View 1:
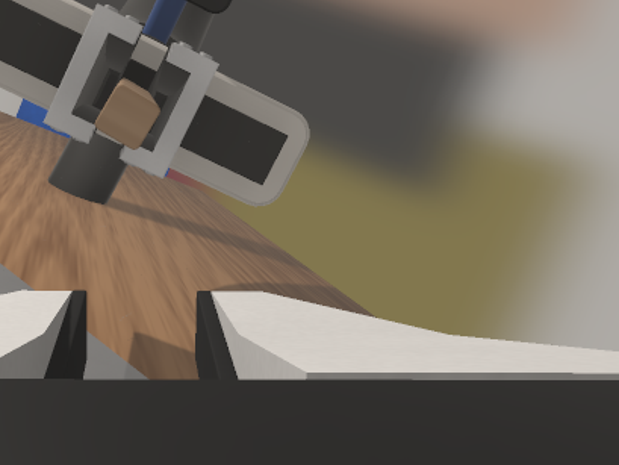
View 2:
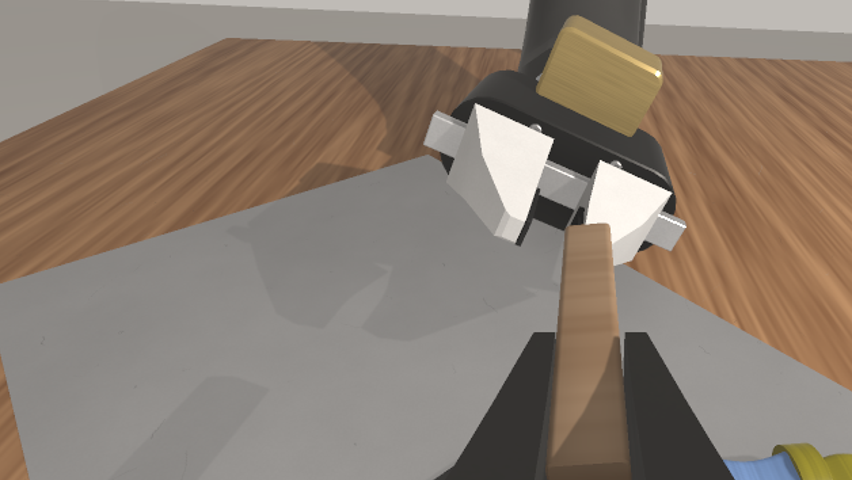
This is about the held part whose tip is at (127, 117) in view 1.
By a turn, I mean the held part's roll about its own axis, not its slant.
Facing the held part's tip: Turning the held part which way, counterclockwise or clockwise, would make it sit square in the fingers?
Counterclockwise

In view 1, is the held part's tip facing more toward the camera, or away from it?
Toward

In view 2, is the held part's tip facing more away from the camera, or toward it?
Away
